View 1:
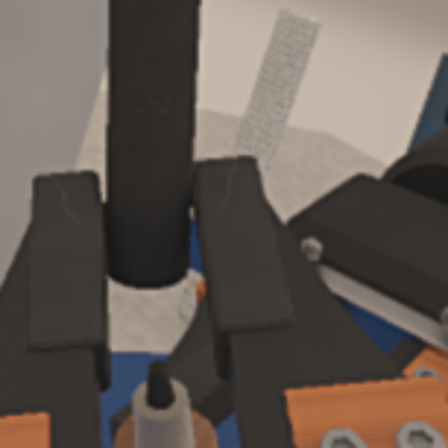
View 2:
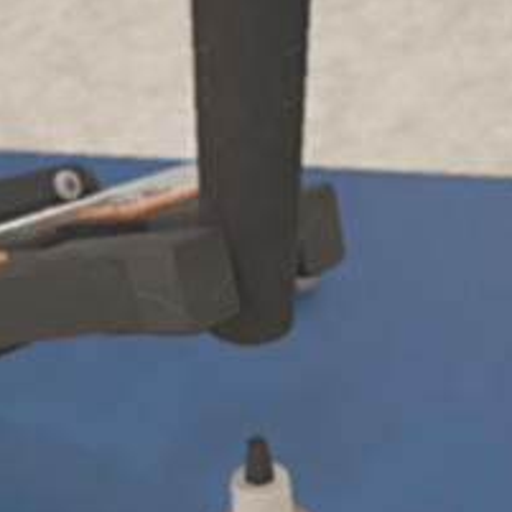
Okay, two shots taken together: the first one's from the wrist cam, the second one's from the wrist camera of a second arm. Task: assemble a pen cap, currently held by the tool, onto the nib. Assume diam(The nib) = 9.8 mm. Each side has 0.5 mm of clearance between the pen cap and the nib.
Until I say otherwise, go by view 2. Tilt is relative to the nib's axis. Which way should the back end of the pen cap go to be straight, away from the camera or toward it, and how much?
Away from the camera, 13 degrees.
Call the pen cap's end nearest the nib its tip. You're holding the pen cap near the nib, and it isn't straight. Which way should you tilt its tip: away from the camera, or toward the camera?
toward
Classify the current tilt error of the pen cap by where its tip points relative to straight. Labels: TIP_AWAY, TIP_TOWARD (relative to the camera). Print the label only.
TIP_AWAY
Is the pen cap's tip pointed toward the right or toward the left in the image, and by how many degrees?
Toward the left, 4°
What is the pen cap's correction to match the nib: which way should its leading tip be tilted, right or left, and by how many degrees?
Right, 4 degrees
